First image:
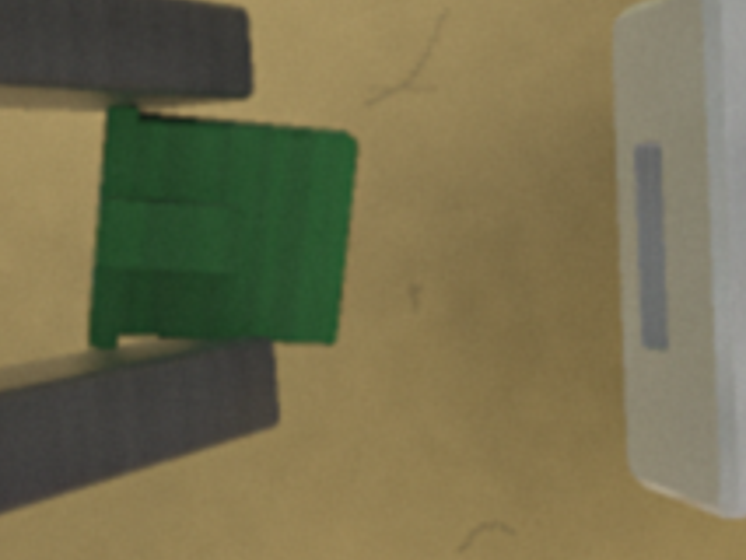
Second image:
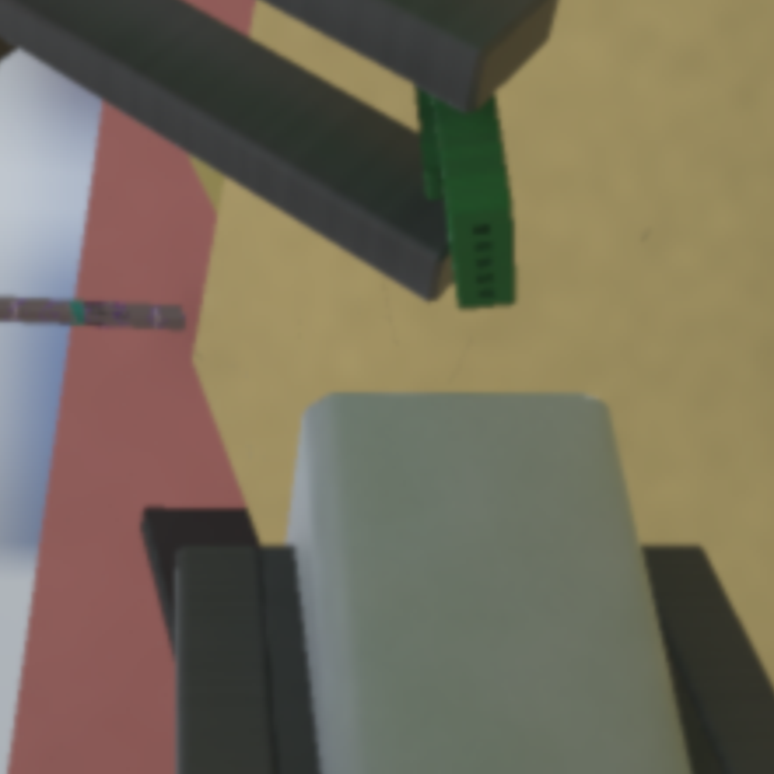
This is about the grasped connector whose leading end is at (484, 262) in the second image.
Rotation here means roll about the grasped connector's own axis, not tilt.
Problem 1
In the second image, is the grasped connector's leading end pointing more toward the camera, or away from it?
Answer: toward

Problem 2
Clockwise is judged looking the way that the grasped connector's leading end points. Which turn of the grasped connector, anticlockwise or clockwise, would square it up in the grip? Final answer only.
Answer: anticlockwise
